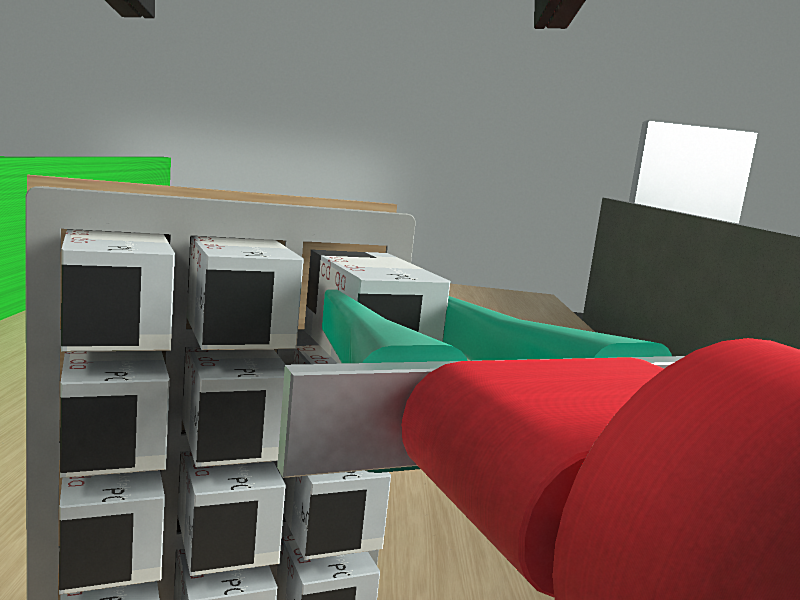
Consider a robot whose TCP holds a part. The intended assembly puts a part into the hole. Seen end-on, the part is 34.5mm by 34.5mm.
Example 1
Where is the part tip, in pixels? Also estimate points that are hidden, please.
x=346, y=290
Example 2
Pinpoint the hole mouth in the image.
x=342, y=287
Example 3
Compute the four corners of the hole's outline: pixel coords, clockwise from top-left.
x=303, y=241, x=387, y=245, x=378, y=329, x=296, y=329
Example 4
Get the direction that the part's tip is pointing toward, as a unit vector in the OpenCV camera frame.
[-0.39, -0.23, 0.89]
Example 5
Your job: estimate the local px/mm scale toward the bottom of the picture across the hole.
2.3
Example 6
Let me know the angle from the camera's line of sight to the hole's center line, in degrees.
22°
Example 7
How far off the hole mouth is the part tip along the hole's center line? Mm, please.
2.1 mm
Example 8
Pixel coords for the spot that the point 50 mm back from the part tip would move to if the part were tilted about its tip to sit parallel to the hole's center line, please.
x=390, y=320
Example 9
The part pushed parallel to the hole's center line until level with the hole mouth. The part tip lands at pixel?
x=344, y=289
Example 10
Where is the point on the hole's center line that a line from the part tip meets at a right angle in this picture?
x=344, y=288
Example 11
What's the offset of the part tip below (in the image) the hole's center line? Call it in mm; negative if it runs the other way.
1.3
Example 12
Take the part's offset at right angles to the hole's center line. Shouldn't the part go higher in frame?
Yes
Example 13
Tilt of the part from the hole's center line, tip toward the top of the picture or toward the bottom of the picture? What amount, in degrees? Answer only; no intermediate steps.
0°
